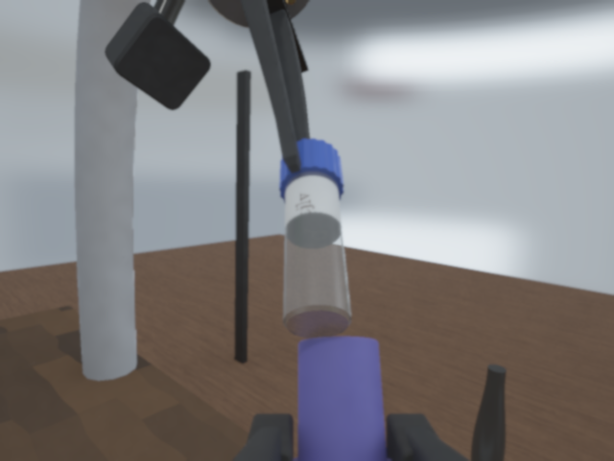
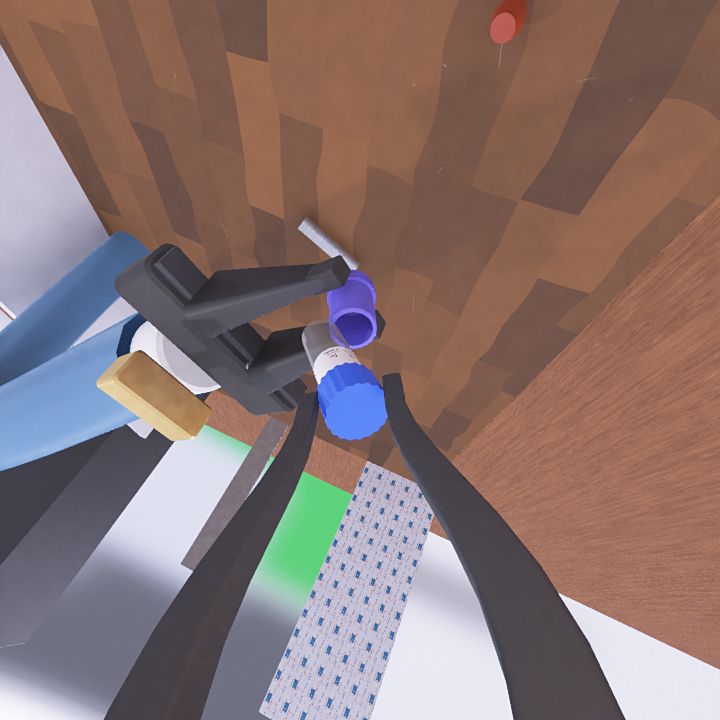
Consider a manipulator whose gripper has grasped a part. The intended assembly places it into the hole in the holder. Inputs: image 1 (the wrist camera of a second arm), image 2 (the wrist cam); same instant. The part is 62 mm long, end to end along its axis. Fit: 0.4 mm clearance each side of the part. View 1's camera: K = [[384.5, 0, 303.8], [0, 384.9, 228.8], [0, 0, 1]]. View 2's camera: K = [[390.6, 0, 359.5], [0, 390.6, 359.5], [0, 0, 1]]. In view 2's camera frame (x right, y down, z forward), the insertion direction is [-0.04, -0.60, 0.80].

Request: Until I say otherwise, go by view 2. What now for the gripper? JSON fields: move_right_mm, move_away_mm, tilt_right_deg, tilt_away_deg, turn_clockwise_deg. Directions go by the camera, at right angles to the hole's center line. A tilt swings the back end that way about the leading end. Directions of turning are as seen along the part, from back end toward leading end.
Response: {"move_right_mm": 14.5, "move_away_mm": -2.3, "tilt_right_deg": -13, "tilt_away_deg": 10, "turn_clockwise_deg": 0}
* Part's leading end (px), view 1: (317, 325)
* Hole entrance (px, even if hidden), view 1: (338, 342)
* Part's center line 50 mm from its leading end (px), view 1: (311, 186)
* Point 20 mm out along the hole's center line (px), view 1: (335, 272)
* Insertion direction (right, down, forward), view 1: [0.00, 0.92, -0.40]
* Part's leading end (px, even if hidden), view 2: (320, 336)
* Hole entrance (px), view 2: (353, 329)
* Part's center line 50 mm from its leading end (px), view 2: (348, 393)
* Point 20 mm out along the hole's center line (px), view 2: (354, 355)
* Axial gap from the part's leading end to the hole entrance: 2 mm
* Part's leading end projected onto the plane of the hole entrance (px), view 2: (320, 333)
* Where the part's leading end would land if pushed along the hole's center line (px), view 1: (317, 335)
